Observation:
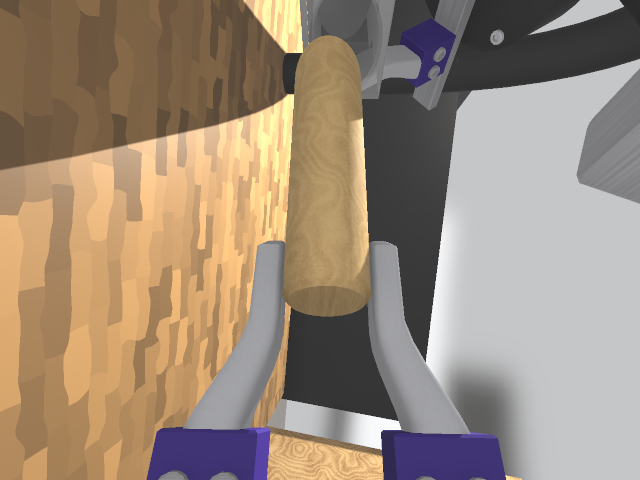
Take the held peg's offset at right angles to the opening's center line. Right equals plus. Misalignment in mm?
-5.2 mm
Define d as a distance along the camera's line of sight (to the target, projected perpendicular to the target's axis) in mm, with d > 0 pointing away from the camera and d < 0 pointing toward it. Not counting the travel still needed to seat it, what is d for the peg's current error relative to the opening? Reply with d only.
4.3
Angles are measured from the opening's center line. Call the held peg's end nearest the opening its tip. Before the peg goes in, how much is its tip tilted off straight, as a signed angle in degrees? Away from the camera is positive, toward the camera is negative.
-3°
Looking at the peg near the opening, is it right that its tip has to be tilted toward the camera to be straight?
No
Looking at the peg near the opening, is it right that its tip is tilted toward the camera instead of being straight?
Yes
